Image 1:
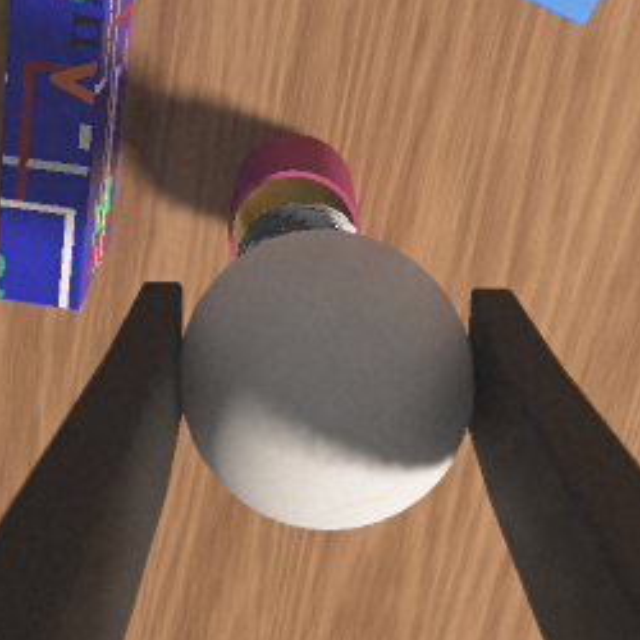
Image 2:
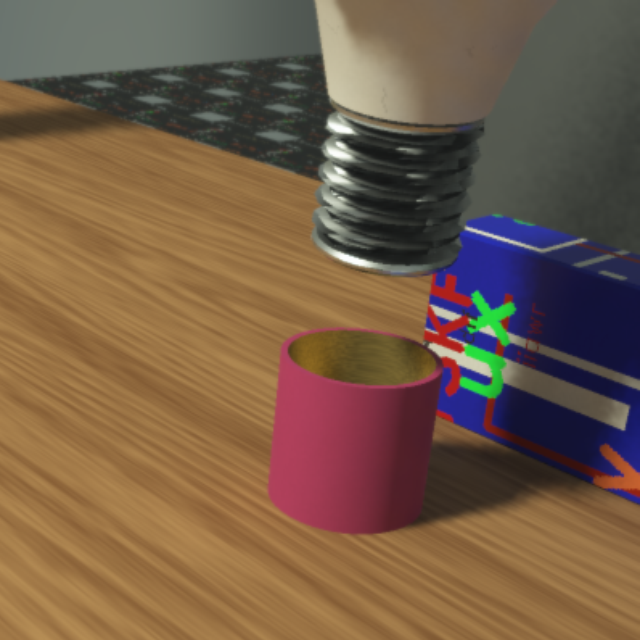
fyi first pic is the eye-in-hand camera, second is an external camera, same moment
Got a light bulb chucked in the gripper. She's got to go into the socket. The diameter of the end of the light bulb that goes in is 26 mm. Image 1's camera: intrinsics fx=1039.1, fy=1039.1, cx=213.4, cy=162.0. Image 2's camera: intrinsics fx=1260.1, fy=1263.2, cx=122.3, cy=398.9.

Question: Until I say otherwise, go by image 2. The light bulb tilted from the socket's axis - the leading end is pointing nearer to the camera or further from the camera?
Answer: Further
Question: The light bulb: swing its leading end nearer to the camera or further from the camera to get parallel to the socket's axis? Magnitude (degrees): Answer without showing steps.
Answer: Nearer, 5 degrees
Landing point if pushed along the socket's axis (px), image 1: (299,223)
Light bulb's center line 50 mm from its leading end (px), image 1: (322,365)
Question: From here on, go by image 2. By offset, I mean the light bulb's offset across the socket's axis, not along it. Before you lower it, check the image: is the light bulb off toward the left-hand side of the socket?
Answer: No
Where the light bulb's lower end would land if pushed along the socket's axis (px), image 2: (369,361)
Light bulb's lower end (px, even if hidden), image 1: (299,261)
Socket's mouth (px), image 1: (293,233)
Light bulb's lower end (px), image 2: (383,248)
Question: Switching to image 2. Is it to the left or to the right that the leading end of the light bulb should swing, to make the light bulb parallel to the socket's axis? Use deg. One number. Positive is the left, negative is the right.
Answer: -2
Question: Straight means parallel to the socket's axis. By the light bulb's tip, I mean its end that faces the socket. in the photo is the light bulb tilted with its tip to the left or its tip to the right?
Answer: left
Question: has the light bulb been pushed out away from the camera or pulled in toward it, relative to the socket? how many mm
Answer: pulled in toward the camera, 2 mm
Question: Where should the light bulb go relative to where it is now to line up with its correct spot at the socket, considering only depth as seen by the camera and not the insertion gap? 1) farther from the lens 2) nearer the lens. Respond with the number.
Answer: 1
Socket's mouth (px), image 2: (361,356)
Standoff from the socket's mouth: 21 mm
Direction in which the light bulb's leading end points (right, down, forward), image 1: [0.01, -0.22, 0.97]
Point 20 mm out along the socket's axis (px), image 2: (374,249)
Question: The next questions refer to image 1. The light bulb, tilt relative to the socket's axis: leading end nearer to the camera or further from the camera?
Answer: Further
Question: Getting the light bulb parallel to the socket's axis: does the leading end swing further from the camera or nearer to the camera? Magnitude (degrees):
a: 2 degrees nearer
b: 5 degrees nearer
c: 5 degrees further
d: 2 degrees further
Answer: b
